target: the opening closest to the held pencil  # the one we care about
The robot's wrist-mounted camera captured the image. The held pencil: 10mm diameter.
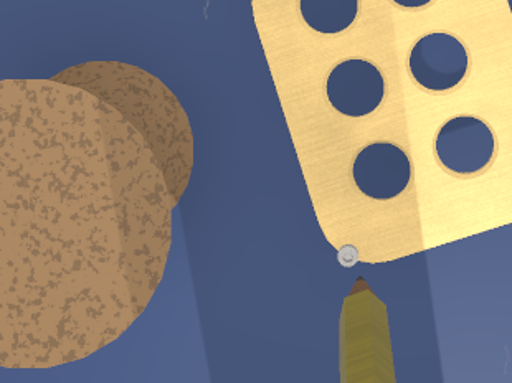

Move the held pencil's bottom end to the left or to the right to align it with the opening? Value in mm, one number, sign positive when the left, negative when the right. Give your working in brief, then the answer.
Leading end at (360, 278), opening at (381, 172)
Gap along the axis ≈ 57.9 mm
Pushed straight in, it lands at (368, 176)
Its miss has a component of 13.0 px to the left
Scale that way ≈ 3.4 px/mm
Offset = 13.0 / 3.4 = 3.8 mm
=> -3.8
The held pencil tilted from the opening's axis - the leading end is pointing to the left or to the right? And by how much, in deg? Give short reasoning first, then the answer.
Leading end at (360, 278)
30 mm back along its center line: (366, 364)
If it were straight, that would be at (353, 364)
The difference has a component of 12.9 px to the right
At about 5.53 px/mm, that's 12.9 / 5.53 = 2.3 mm
Its rear end leans asin(2.3 / 30) = 4° that way, so its leading end points to the left
=> Left, 4°
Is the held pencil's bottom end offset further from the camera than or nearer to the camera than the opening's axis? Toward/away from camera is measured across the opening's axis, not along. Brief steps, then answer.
Leading end at (360, 278), opening at (381, 172)
Gap along the axis ≈ 57.9 mm
Pushed straight in, it lands at (368, 176)
Its miss has a component of 4.5 px further from the camera
Scale that way ≈ 3.4 px/mm
Offset = 4.5 / 3.4 = 1.3 mm
=> Further
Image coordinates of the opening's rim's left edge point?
(352, 170)
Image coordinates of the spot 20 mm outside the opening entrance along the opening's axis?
(380, 201)
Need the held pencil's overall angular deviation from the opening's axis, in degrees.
4°
